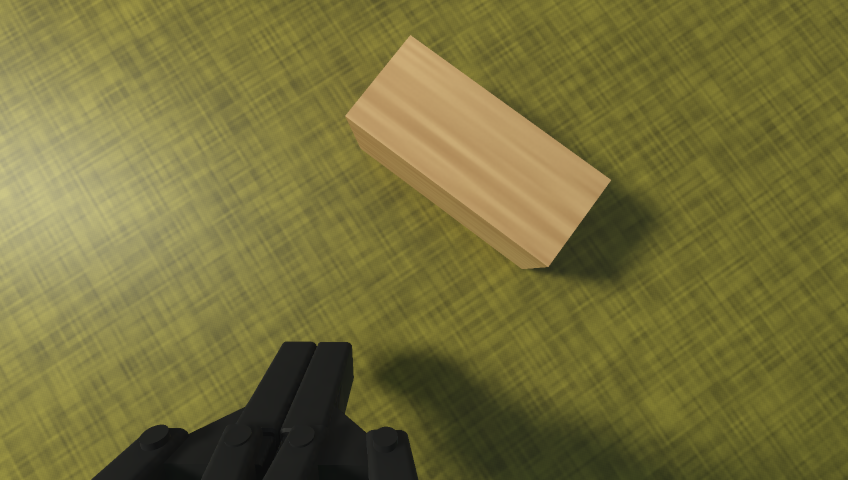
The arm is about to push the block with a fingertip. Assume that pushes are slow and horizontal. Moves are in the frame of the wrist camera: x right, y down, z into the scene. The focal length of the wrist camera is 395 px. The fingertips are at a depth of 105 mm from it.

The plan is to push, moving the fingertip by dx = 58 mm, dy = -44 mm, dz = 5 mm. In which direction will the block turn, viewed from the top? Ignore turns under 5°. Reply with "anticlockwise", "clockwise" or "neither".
anticlockwise

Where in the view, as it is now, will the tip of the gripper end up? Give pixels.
[534, 197]
